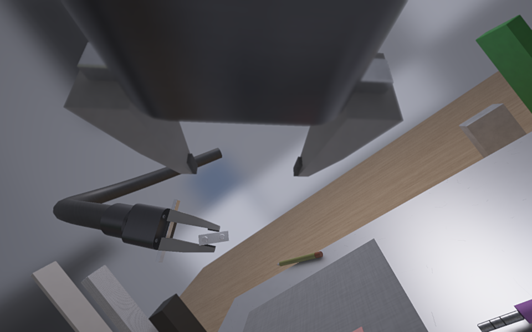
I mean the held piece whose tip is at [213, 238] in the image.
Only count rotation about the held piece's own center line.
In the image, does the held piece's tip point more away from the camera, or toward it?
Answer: toward
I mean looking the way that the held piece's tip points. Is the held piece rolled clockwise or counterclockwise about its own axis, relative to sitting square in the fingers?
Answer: clockwise
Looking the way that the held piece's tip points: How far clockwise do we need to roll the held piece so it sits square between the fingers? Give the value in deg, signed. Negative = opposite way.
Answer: -18.5
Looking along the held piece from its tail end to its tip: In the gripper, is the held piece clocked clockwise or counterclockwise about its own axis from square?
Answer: clockwise
